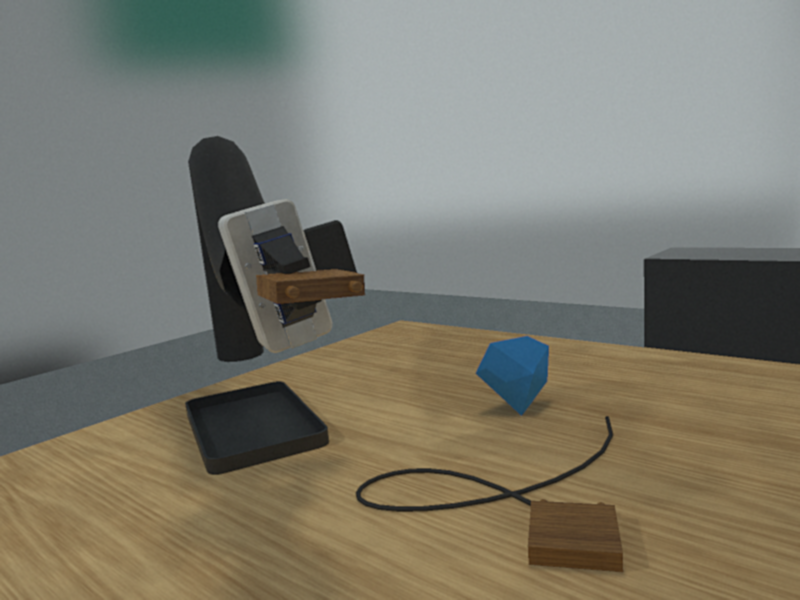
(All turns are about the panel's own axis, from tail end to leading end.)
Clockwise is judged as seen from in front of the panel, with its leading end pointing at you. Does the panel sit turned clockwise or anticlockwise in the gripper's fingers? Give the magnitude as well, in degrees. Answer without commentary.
Clockwise, 15°
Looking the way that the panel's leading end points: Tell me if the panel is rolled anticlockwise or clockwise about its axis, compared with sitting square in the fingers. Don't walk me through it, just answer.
Anticlockwise
